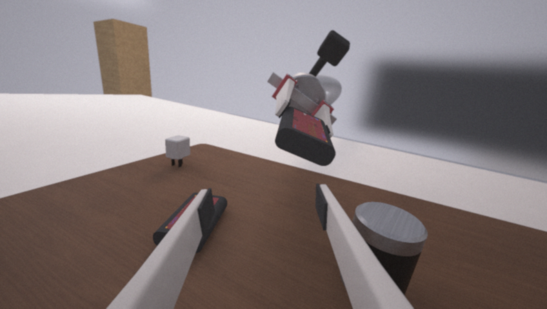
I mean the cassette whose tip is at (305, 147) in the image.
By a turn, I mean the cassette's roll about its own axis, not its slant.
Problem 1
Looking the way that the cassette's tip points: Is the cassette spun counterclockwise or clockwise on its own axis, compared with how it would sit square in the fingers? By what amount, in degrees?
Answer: clockwise, 12°
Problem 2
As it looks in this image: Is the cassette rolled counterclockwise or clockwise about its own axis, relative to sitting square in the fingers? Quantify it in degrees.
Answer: counterclockwise, 12°
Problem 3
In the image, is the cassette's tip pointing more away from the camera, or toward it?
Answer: toward
